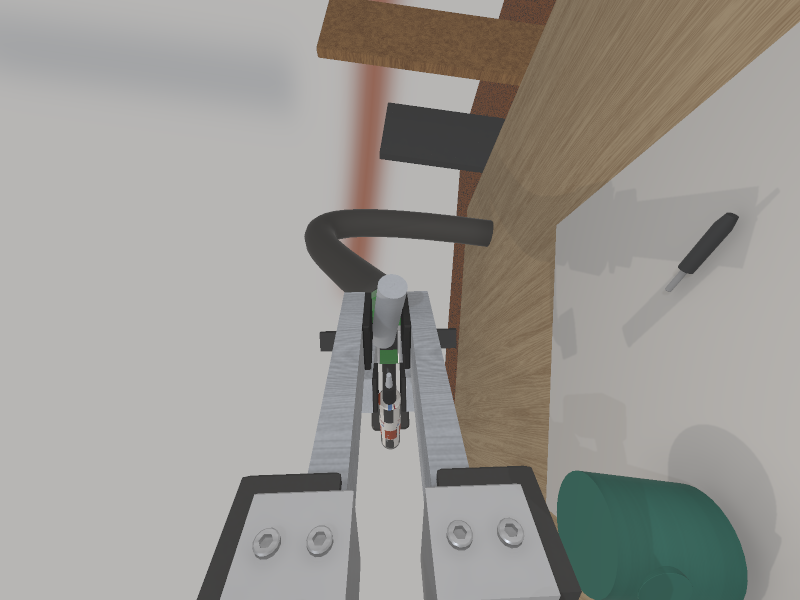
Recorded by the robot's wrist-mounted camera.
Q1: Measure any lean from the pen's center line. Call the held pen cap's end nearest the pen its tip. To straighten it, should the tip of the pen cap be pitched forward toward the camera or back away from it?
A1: The tip should be pitched forward toward the camera.
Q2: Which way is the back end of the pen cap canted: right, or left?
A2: It's canted right.
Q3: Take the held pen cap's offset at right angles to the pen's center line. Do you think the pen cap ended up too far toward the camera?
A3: No
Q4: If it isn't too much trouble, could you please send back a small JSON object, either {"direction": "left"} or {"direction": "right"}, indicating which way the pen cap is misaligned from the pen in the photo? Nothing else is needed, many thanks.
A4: {"direction": "left"}
